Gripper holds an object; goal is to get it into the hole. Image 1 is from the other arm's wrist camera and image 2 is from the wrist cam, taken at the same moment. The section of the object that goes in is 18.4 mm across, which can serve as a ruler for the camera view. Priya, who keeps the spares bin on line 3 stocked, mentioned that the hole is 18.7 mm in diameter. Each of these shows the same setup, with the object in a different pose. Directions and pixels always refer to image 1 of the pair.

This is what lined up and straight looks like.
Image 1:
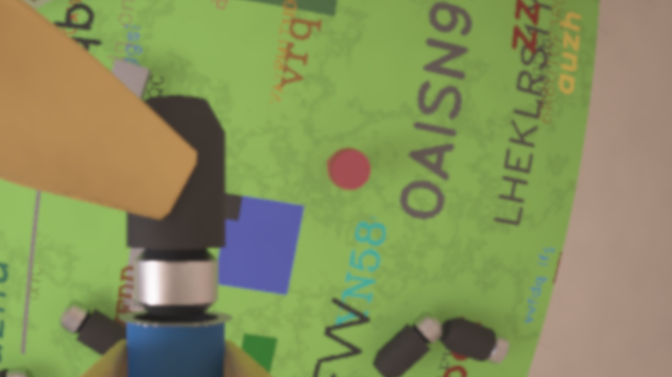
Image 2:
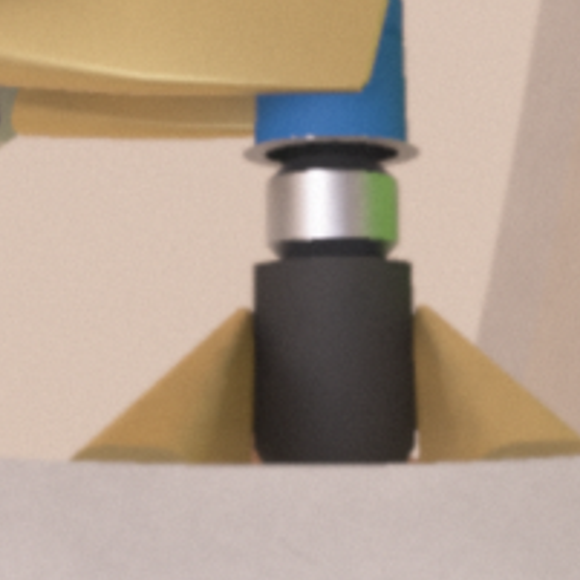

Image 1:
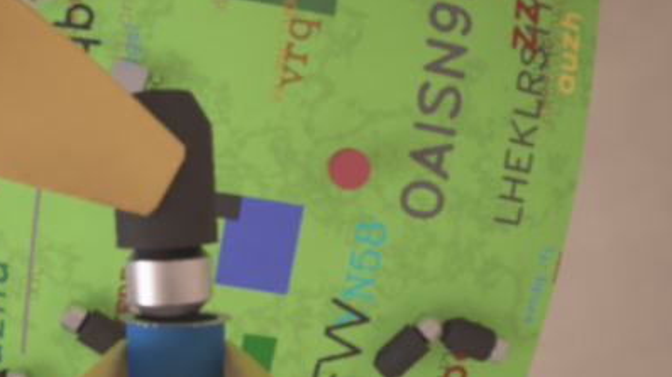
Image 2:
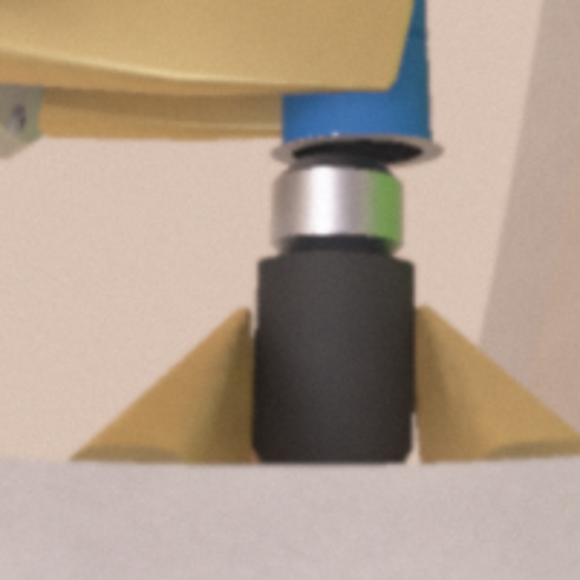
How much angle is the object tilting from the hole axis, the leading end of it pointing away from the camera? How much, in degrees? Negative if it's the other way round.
+2

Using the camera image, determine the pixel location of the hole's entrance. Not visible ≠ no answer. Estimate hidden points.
(176, 317)

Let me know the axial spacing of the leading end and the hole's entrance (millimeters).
1.9 mm
